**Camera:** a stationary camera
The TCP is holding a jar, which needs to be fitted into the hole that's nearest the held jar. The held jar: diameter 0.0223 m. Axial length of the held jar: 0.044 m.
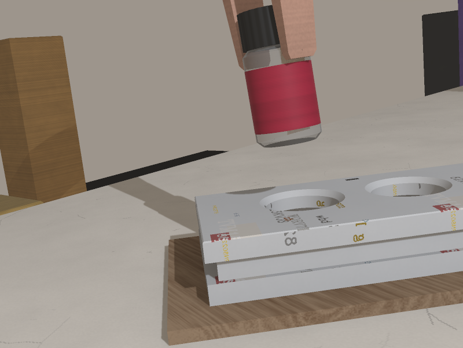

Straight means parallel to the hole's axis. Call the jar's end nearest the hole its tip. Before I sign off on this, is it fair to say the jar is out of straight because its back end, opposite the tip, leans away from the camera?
Yes
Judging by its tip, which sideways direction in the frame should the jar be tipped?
Left
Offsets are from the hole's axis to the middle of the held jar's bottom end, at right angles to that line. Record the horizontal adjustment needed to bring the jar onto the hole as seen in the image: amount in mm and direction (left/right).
2.4 mm right
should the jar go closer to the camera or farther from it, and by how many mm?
farther from the camera, 2.1 mm
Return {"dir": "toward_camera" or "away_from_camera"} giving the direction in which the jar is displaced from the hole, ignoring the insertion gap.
{"dir": "toward_camera"}
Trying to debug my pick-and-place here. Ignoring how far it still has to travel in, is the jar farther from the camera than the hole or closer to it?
Closer
